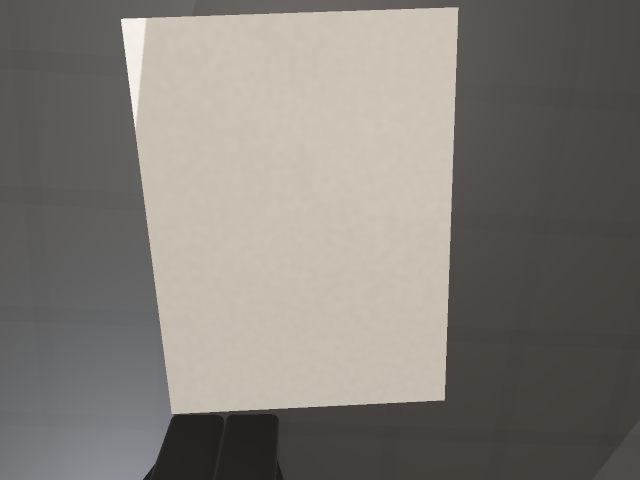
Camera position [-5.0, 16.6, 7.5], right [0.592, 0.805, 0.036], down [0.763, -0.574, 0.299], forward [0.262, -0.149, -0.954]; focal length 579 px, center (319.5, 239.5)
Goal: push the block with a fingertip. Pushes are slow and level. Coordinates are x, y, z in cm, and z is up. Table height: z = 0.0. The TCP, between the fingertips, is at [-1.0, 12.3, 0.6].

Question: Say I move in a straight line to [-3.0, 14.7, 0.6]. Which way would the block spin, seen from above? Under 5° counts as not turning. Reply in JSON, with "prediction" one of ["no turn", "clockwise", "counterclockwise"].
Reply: {"prediction": "no turn"}

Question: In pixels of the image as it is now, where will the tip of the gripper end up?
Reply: [275, 283]

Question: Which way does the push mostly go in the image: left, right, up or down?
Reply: up

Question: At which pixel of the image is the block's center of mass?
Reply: [300, 195]
